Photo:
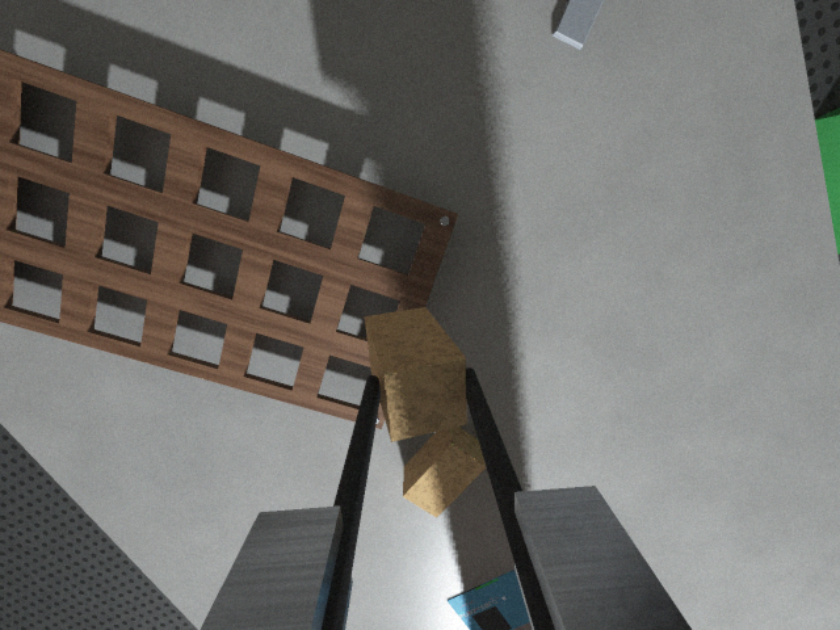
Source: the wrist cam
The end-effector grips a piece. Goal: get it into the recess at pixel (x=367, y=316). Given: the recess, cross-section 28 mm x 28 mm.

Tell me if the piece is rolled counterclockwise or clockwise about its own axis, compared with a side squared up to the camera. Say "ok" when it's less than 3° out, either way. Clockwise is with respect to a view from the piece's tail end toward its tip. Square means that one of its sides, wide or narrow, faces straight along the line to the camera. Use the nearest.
Clockwise

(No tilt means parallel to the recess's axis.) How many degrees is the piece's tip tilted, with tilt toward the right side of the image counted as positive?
-15°

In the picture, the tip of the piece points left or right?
left

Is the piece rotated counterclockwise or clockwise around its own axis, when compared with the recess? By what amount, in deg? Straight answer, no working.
Counterclockwise, 23°

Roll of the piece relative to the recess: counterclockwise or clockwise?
Counterclockwise

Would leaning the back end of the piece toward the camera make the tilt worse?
No

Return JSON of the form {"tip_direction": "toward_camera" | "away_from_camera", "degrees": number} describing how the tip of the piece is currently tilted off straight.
{"tip_direction": "toward_camera", "degrees": 2}

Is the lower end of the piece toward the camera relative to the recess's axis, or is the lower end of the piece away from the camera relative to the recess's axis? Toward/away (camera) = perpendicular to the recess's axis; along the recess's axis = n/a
Toward

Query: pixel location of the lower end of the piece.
(397, 339)

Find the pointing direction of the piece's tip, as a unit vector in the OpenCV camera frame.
[-0.26, -0.36, 0.89]

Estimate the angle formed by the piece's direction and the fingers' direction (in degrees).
15°

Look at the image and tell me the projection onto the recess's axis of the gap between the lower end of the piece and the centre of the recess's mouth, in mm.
41 mm

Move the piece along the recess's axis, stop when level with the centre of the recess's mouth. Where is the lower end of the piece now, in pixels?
(400, 313)
